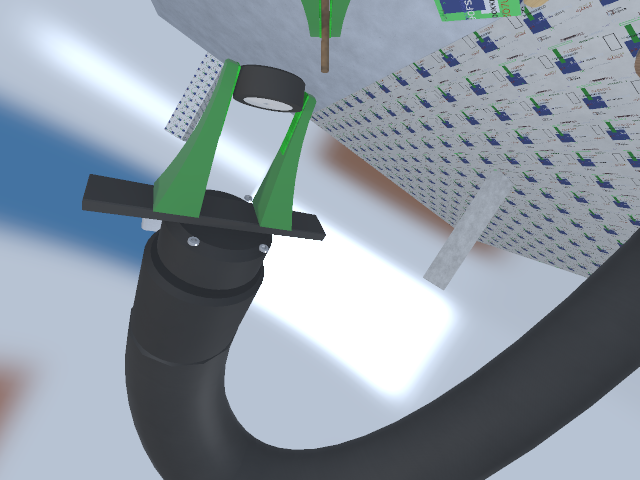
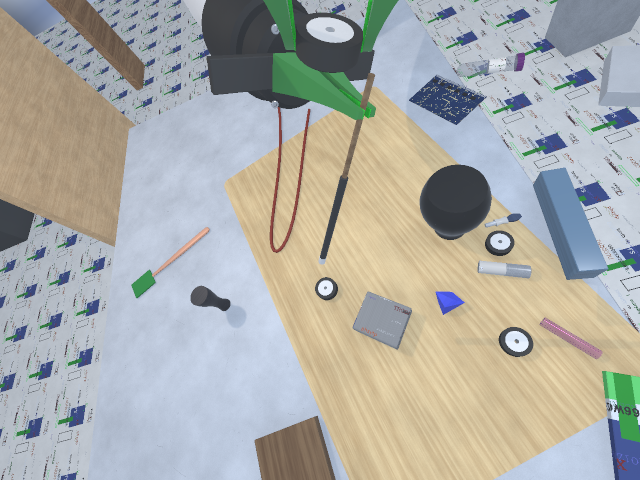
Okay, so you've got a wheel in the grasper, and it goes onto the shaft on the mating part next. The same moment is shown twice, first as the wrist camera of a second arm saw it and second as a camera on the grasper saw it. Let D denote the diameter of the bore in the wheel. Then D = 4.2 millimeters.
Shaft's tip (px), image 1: (324, 71)
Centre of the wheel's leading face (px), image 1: (271, 77)
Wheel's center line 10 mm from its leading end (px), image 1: (268, 103)
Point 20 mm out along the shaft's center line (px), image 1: (324, 118)
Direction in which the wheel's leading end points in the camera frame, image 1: [0.14, -0.97, -0.22]
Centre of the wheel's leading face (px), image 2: (327, 55)
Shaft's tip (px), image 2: (371, 74)
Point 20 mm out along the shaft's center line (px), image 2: (384, 25)
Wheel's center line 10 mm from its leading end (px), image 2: (330, 30)
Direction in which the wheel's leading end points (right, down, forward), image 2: [-0.11, 0.50, 0.86]
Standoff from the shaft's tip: 6 mm
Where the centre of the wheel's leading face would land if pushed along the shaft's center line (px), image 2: (324, 69)
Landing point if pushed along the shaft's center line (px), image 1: (270, 60)
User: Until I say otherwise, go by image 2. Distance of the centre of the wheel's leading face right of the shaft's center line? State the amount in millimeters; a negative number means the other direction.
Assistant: -22
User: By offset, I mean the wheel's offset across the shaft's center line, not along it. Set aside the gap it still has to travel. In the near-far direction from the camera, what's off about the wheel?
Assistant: It's too near the camera.
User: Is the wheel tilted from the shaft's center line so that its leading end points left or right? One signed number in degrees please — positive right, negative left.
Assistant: 0.7
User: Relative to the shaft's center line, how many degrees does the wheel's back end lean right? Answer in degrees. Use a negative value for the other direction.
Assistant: -0.7
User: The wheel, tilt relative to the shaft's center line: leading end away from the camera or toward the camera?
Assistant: Away
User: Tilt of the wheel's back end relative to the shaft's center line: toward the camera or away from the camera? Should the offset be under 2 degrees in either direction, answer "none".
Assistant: Toward
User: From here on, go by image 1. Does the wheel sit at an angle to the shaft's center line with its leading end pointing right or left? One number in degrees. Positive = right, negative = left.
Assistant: 6.9
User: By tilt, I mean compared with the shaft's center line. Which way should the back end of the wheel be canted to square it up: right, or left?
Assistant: It should be canted right.
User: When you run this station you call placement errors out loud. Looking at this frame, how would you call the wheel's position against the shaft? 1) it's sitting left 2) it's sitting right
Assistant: 1
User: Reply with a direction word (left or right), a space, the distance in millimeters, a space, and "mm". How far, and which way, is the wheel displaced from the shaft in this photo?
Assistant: left 23 mm
